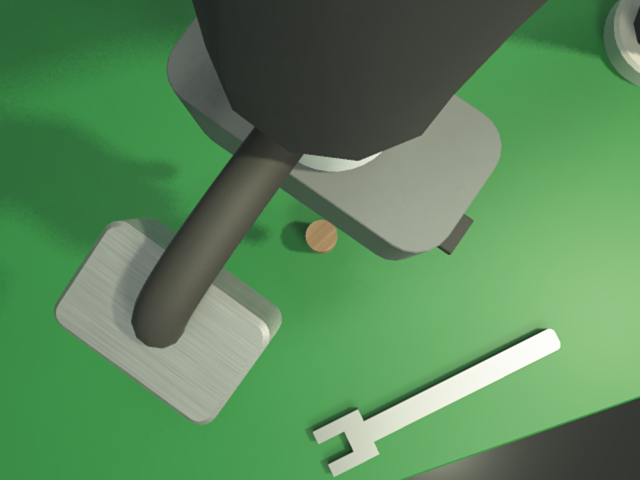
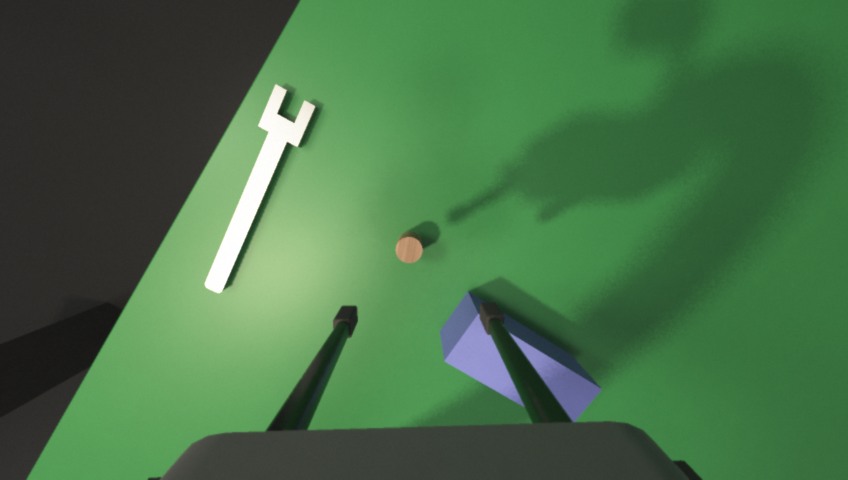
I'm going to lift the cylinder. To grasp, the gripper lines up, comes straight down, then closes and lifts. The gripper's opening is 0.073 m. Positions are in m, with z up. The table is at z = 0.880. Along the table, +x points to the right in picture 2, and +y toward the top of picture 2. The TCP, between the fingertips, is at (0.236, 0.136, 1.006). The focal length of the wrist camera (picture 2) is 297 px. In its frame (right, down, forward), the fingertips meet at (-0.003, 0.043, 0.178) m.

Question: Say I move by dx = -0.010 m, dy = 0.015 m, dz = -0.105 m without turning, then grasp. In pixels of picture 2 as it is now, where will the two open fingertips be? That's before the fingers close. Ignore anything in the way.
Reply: (368, 249) and (446, 247)

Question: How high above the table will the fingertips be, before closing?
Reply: 0.021 m

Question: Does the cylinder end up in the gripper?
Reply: Yes
